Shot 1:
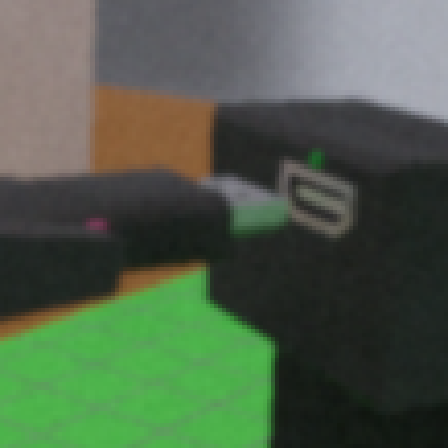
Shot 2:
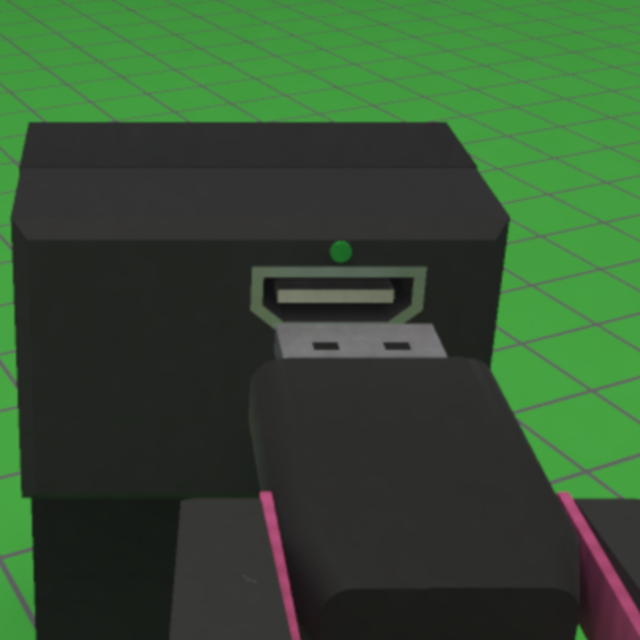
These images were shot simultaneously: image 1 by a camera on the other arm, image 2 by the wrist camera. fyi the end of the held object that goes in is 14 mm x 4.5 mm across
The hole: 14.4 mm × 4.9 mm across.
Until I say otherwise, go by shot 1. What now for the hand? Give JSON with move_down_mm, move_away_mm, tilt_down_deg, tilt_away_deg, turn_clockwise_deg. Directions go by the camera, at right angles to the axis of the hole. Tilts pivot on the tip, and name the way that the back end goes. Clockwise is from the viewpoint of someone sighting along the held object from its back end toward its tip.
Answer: {"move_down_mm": -0.1, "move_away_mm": 0.0, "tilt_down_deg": 0, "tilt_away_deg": 0, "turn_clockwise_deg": 0}
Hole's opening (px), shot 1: [315, 200]
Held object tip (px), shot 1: [259, 205]
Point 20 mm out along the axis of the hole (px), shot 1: [177, 212]
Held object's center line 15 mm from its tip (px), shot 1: [151, 216]
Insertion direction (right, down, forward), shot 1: [0.83, -0.15, 0.54]
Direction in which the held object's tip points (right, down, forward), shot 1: [0.83, -0.16, 0.54]
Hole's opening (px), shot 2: [337, 300]
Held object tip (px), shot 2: [351, 344]
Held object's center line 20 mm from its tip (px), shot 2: [395, 475]
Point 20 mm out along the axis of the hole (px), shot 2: [374, 413]
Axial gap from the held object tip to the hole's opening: 8 mm
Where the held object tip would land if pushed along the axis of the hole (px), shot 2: [337, 301]
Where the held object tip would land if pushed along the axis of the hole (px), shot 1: [315, 200]
